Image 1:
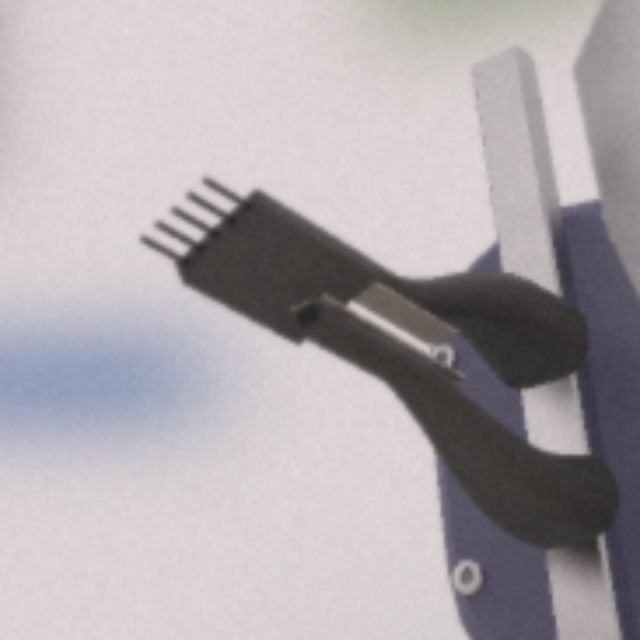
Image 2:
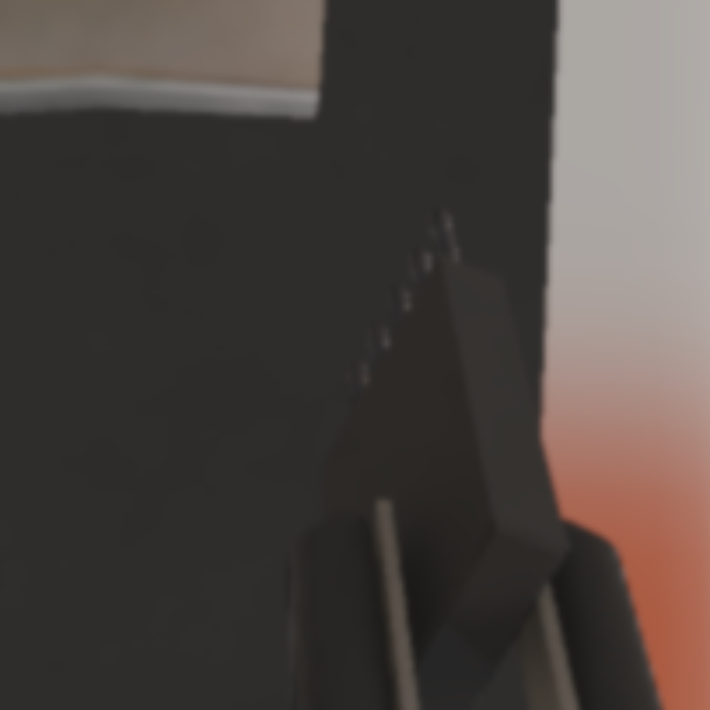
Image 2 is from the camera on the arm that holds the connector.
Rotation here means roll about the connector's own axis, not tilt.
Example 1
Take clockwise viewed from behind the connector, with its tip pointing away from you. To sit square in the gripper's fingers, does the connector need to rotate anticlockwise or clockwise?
anticlockwise
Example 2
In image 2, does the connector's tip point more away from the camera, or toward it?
away
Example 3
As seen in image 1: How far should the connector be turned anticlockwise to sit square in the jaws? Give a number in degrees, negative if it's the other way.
-22.4
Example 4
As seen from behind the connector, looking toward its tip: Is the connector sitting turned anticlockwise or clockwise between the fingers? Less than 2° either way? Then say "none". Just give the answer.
clockwise
